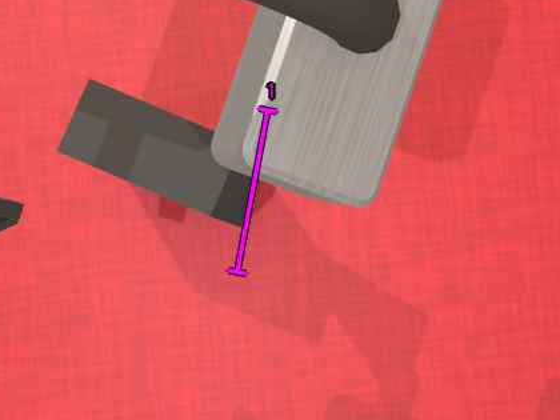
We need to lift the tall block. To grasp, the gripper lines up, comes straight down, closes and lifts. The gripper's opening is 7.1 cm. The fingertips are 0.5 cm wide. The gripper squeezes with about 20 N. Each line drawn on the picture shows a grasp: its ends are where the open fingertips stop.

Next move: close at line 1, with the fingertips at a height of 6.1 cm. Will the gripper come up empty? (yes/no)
yes
